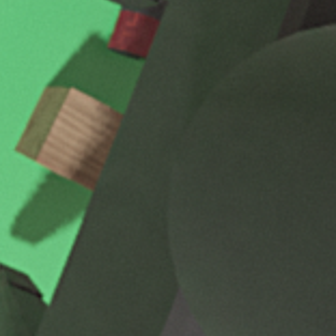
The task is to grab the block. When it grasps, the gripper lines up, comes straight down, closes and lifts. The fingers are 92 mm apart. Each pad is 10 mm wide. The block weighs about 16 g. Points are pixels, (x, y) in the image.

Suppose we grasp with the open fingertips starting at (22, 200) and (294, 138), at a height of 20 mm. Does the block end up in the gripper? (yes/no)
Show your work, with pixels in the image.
Way in: clear.
The fingers overlap it by 18 mm from their tips.
They only catch its edge, so the first finger pushes it aside.
Answer: no
